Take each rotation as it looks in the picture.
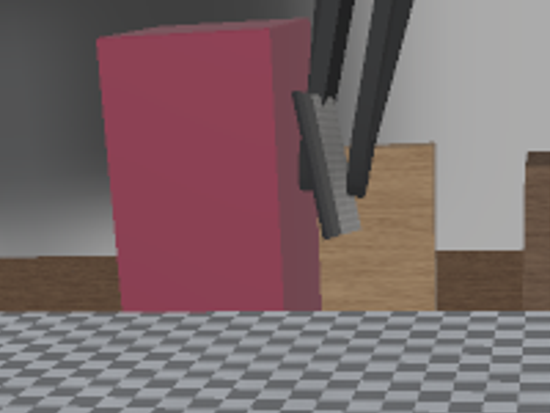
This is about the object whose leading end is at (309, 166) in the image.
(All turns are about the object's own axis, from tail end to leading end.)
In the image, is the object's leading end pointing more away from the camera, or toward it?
Toward
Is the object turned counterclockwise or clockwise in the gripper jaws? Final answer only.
Counterclockwise
